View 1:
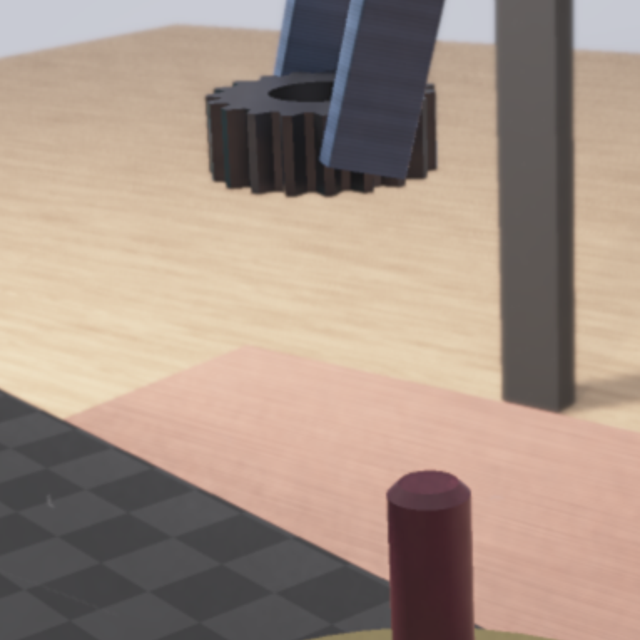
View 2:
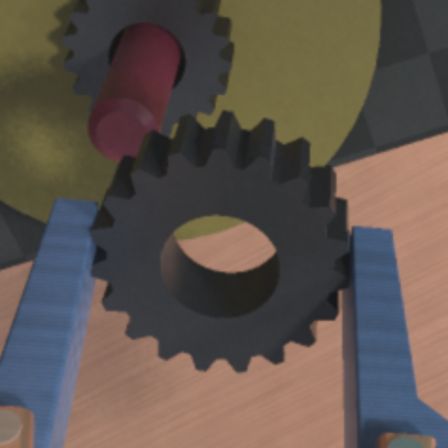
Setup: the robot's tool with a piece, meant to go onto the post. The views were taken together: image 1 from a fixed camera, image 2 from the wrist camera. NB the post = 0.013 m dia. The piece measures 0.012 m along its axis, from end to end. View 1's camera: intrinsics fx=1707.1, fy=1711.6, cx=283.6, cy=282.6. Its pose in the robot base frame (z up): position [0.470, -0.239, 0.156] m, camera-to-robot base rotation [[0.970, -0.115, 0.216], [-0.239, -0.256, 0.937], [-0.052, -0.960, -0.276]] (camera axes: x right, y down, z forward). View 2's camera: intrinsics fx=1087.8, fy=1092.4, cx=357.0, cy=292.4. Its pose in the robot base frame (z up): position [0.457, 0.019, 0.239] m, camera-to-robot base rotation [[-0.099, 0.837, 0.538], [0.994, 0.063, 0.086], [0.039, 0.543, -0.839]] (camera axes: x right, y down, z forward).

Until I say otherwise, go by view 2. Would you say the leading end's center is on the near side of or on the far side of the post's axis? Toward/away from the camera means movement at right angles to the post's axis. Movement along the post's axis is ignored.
near side
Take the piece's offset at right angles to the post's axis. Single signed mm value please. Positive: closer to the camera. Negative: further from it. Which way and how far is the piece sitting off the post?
12.6
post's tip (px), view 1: (428, 481)
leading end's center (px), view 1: (323, 168)
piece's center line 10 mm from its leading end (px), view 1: (321, 105)
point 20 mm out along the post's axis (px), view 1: (424, 357)
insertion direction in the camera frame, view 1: [0.05, 0.96, 0.28]
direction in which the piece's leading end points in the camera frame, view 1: [0.04, 0.95, 0.30]
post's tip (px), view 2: (121, 135)
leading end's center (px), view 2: (228, 224)
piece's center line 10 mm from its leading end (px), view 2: (221, 260)
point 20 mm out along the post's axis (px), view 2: (104, 185)
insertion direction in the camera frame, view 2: [-0.04, -0.54, 0.84]
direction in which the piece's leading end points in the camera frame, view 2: [-0.01, -0.54, 0.84]
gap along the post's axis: 45.3 mm
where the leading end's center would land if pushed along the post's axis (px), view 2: (243, 101)
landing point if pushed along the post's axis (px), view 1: (336, 440)
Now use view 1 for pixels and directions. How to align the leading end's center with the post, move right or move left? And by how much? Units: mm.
14.3 mm right
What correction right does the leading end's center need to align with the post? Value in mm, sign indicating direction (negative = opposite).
14.3
